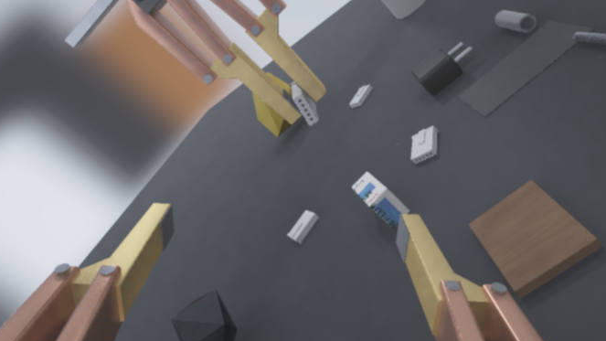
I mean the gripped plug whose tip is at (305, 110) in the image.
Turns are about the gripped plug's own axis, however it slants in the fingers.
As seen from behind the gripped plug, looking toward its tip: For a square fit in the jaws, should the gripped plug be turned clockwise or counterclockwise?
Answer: clockwise
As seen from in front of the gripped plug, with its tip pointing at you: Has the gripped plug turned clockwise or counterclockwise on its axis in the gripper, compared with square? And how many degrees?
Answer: 13° clockwise
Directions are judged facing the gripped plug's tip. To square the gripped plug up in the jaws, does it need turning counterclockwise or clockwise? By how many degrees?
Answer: 13° counterclockwise
